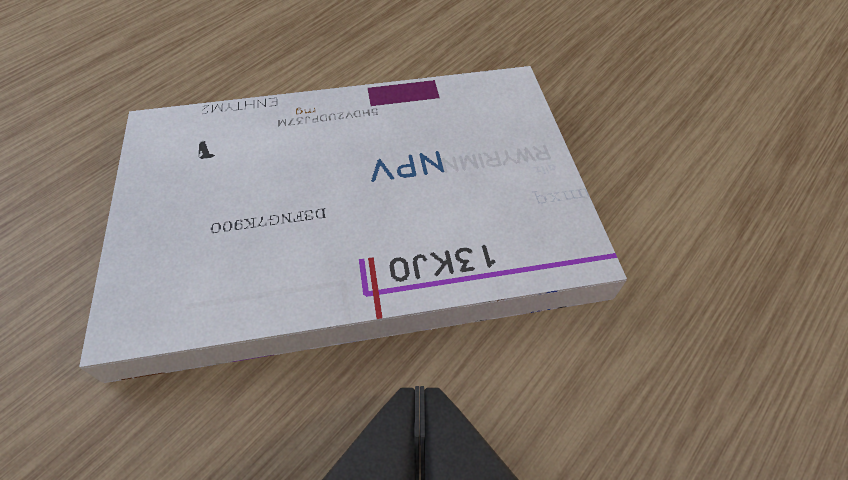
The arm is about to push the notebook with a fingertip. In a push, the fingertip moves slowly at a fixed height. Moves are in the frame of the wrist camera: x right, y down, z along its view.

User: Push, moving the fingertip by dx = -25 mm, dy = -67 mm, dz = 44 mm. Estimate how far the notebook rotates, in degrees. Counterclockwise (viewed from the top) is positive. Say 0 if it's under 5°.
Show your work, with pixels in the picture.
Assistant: The push goes from (419, 410) to (348, 178).
In the picture, it goes mostly up.
The center of mass is at (352, 198).
The push's line passes through the center of mass.
Pushing up, through the center of mass, slides it with almost no turn.
Answer: 0
